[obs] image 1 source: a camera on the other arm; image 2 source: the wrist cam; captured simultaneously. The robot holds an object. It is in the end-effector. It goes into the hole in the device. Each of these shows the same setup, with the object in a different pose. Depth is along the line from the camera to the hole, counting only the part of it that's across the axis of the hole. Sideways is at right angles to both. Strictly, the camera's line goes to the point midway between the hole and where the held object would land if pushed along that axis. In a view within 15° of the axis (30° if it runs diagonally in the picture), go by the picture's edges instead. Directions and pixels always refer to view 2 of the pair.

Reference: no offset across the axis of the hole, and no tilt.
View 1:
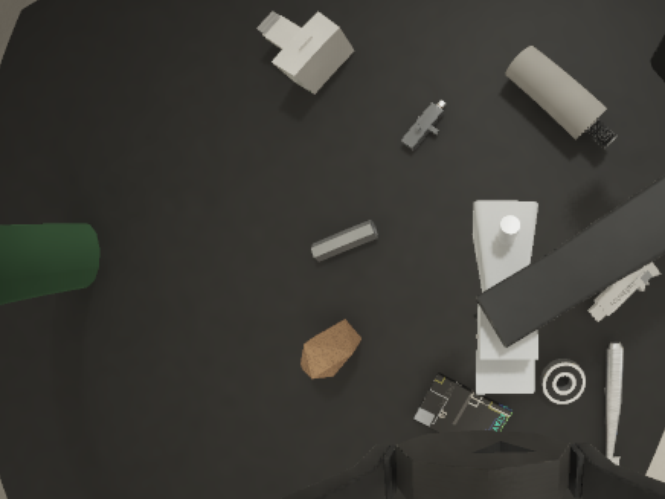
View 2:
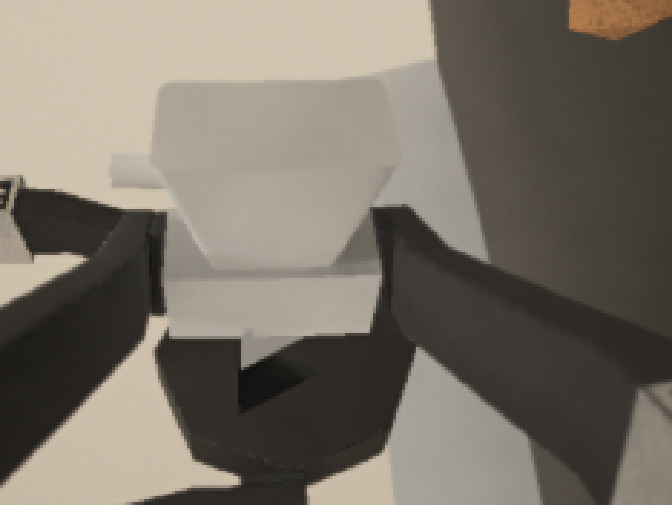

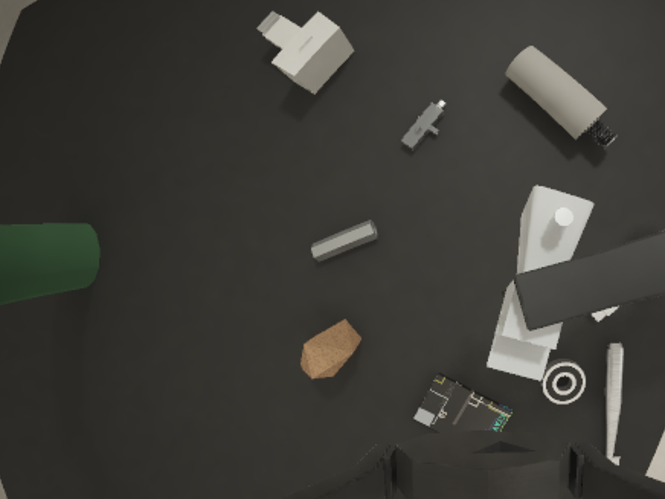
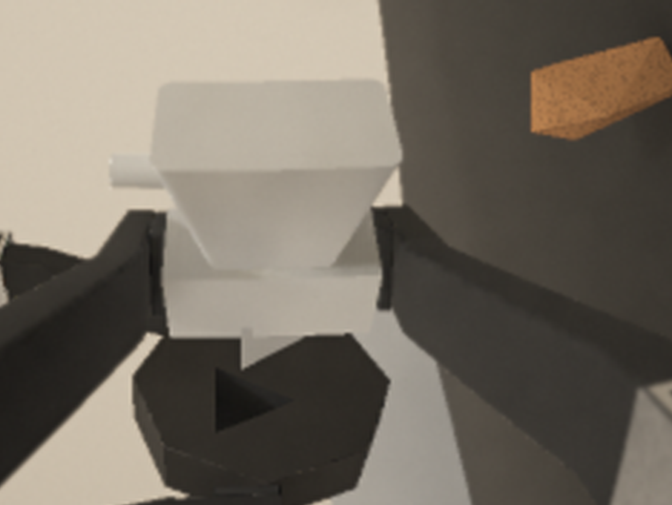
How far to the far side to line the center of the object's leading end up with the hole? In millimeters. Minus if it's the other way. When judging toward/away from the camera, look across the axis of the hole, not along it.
3.0
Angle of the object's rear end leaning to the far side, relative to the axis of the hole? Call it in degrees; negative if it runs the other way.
-16
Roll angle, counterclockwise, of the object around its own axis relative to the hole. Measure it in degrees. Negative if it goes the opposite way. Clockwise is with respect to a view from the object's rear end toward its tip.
0
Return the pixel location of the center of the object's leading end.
(267, 330)
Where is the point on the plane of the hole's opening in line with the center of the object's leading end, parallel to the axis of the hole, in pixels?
(258, 410)
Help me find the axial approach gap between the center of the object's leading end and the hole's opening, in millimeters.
26.3

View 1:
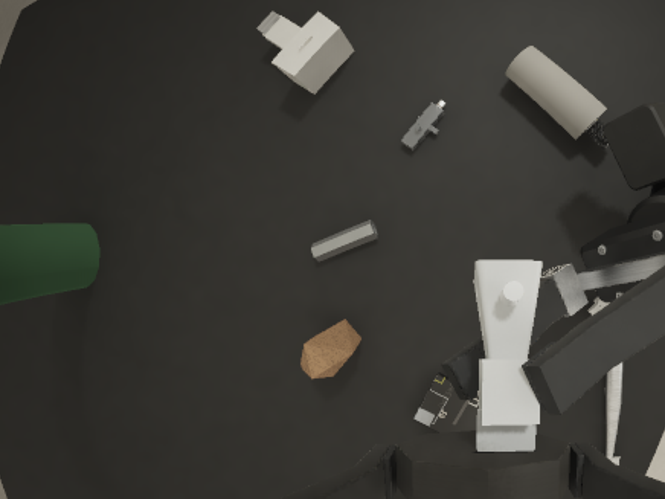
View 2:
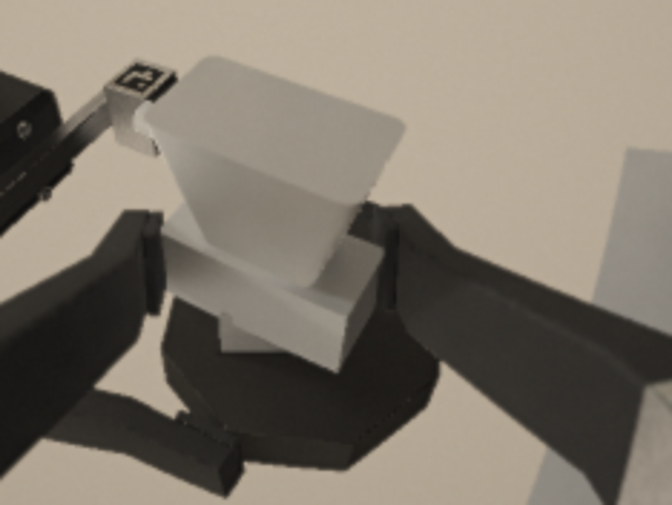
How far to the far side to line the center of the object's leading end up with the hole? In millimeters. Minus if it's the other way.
0.4
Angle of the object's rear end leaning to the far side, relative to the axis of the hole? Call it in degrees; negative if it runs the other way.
0
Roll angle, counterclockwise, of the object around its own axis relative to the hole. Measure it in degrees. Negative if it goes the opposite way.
0
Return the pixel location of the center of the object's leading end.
(268, 330)
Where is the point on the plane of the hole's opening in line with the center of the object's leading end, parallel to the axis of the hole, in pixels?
(268, 331)
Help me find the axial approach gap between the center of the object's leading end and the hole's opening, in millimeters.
0.2

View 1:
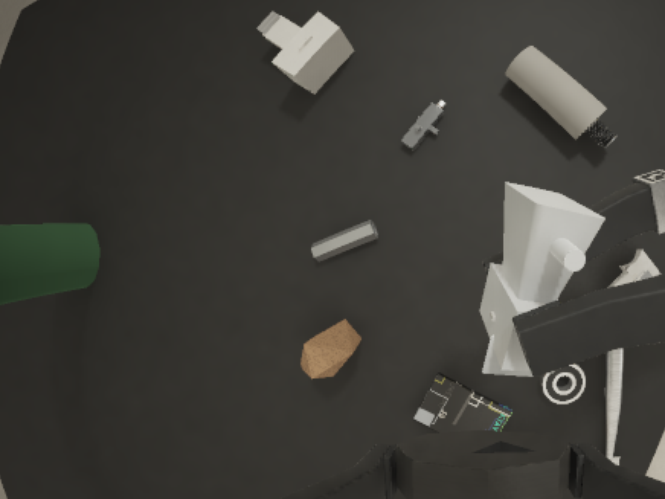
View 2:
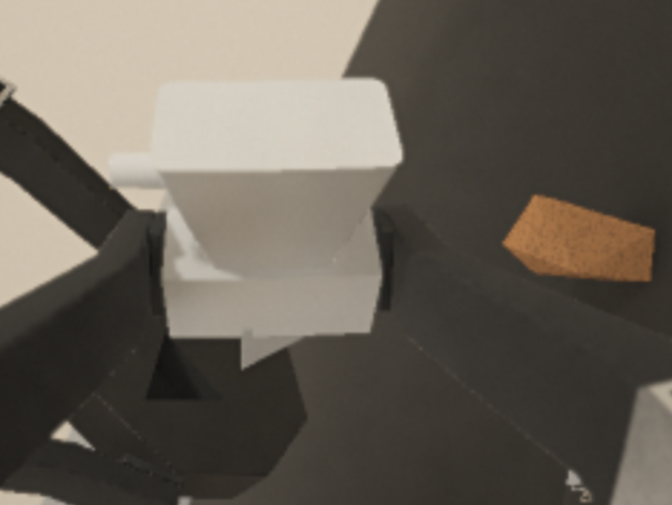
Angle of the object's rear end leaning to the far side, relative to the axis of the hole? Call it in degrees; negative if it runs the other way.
-26
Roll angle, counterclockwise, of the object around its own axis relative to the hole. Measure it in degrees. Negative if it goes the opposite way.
11
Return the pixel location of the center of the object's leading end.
(267, 330)
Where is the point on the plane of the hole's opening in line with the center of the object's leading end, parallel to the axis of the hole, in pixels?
(199, 390)
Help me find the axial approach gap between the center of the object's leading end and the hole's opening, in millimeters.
28.3

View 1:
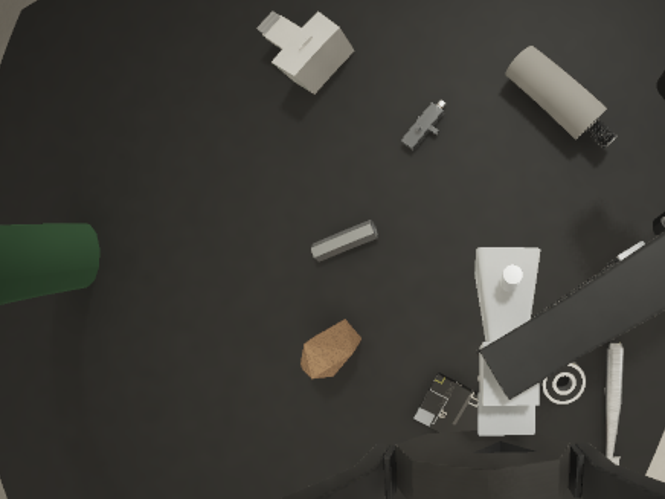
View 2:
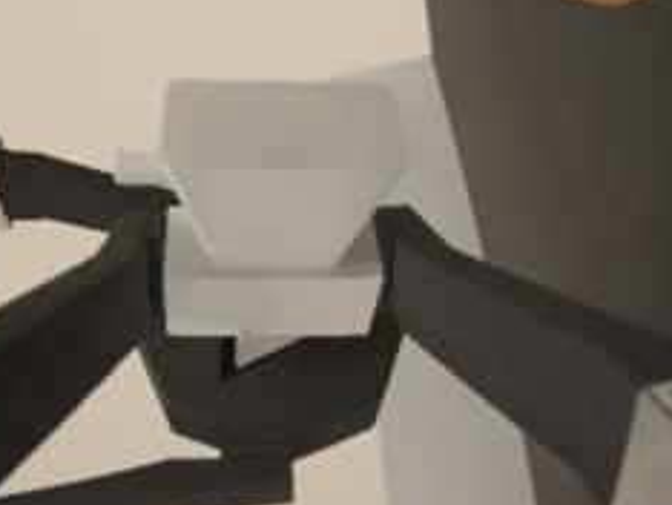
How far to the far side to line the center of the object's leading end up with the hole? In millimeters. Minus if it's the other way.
0.7
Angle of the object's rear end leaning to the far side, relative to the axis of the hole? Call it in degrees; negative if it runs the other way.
0
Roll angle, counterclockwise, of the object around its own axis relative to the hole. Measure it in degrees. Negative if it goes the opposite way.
0
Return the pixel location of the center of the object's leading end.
(263, 330)
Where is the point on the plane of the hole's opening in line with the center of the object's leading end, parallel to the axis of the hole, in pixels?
(263, 342)
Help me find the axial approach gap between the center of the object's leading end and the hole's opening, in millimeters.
5.0

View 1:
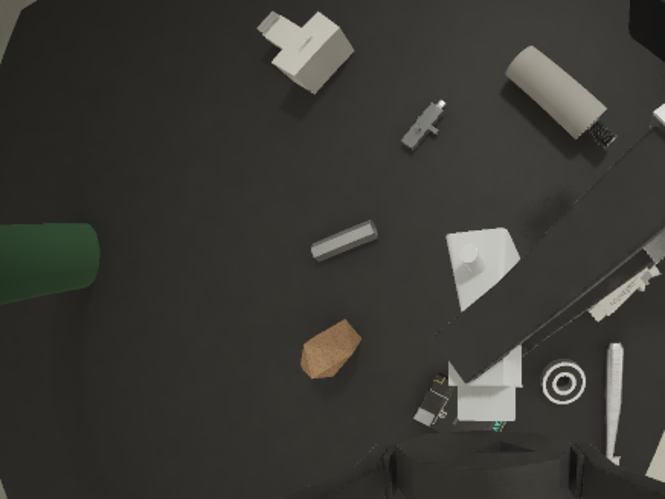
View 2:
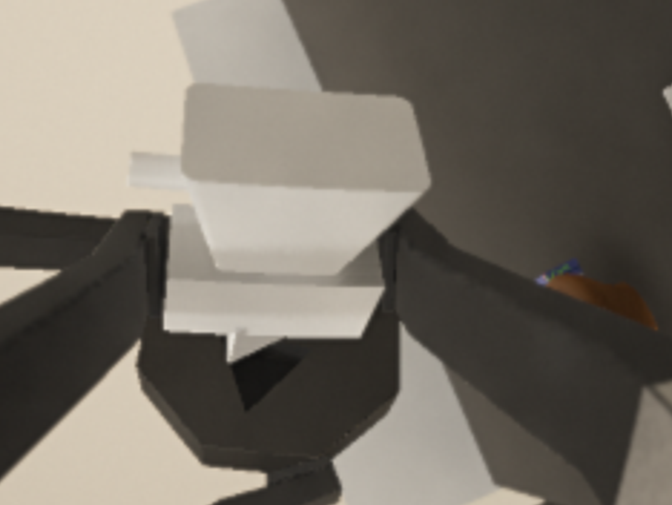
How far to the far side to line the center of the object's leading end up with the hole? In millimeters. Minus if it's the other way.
-4.4
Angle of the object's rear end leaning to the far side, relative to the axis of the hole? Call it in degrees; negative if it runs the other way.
2
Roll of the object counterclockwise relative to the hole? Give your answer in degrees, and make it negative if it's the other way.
-16
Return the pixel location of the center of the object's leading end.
(254, 325)
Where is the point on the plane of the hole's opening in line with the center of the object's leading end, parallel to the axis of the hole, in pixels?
(252, 345)
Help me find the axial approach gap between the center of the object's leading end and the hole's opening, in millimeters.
10.1
